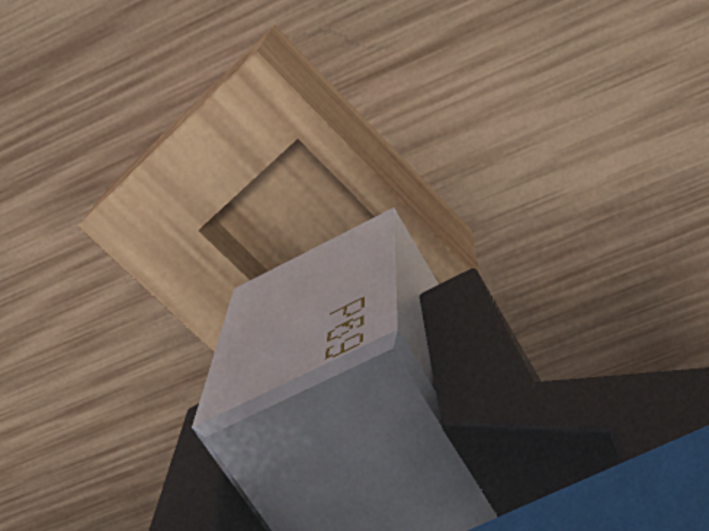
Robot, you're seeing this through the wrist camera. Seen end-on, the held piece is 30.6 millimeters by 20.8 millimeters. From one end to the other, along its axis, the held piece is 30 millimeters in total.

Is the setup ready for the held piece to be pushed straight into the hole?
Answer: No. Twist the held piece 14° counterclockwise, as seen from its tail end. Shift the held piece 10 mm left and 10 mm farther from the camera. Then slide it straight in.
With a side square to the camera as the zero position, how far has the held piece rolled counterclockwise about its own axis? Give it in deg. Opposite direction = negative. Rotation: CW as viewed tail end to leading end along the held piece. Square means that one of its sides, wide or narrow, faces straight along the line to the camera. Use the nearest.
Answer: 29
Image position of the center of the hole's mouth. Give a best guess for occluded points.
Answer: [317, 255]
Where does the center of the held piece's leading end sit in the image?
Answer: [378, 349]
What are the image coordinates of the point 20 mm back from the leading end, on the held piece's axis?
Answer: [377, 448]
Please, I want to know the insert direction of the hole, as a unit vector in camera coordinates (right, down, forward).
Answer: [0.07, -0.36, 0.93]
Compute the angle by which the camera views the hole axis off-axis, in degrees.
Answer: 23
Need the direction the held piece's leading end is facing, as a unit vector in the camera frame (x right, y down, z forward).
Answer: [0.05, -0.39, 0.92]
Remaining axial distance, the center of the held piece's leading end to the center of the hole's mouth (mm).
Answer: 49 mm
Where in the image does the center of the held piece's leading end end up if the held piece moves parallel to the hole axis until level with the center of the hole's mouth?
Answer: [384, 208]
